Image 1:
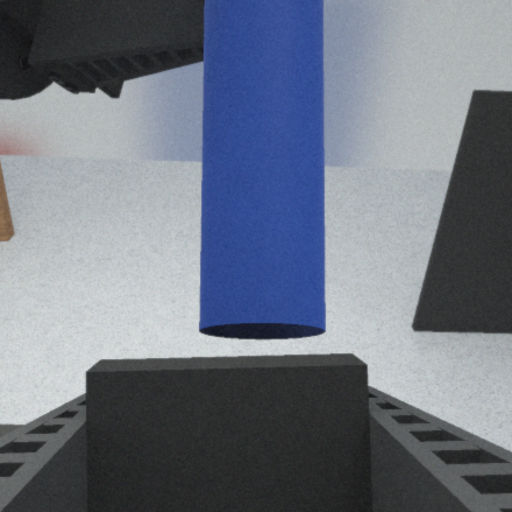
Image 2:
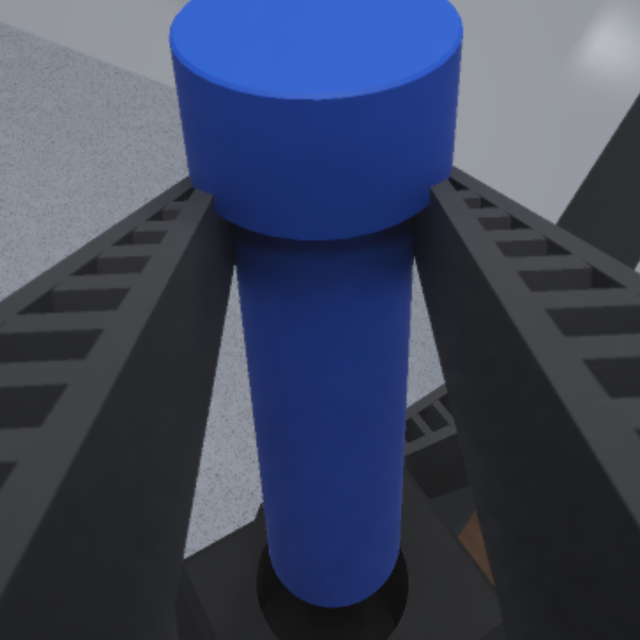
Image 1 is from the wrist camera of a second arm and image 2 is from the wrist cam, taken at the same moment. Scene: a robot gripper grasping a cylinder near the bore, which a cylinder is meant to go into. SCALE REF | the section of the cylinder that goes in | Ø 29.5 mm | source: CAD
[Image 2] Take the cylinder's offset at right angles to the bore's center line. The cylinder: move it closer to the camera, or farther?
Closer
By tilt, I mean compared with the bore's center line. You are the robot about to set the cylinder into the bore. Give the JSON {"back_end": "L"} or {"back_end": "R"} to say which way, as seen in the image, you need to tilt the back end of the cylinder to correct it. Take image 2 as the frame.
{"back_end": "R"}
